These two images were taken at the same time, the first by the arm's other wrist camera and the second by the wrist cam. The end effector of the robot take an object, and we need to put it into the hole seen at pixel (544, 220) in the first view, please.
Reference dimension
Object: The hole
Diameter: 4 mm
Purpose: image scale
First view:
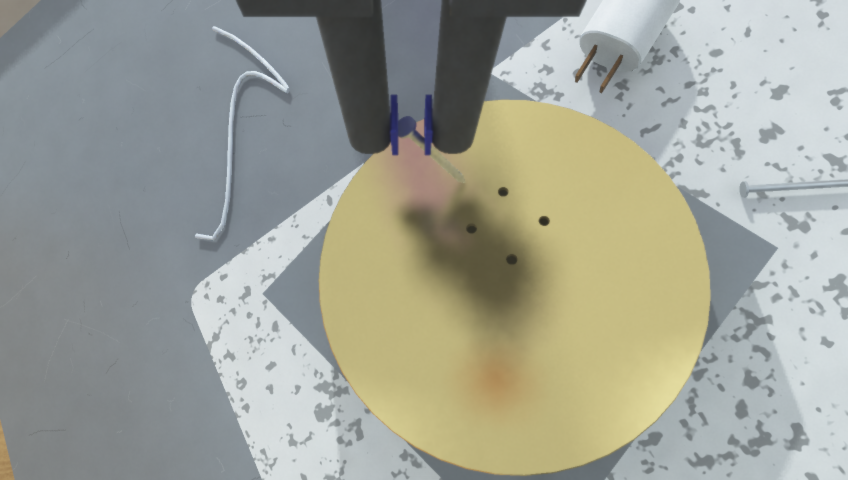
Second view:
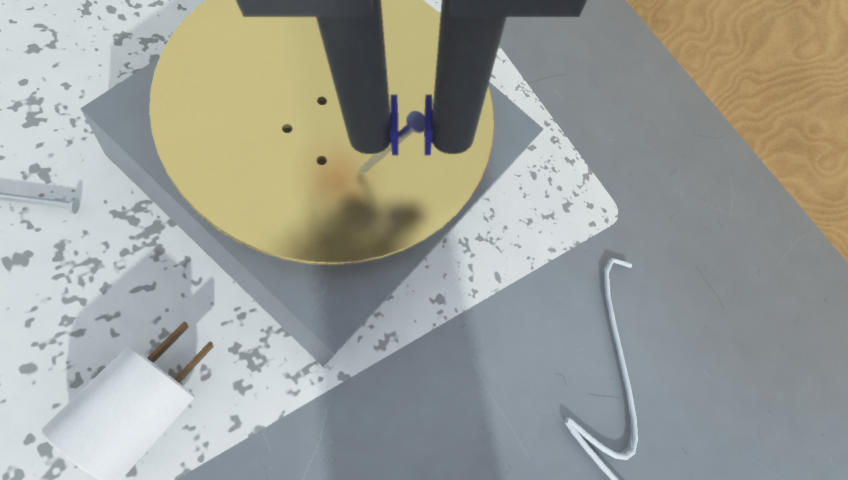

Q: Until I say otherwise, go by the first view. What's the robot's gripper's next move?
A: Tilt the object's back end 20 degrees right, pivoting on its tip. Shift the object 30 mm right and 14 mm to the near side. Then push it straight in.
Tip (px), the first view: (465, 182)
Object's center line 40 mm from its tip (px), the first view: (414, 135)
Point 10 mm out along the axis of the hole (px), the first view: (547, 211)
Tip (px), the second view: (357, 174)
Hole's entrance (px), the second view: (287, 128)
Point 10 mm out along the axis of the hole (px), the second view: (284, 114)
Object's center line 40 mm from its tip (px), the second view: (408, 129)
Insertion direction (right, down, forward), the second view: [-0.17, 0.29, 0.94]
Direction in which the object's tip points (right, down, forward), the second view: [-0.50, 0.24, 0.83]
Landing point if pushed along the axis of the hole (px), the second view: (357, 174)
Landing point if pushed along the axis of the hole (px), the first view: (465, 182)
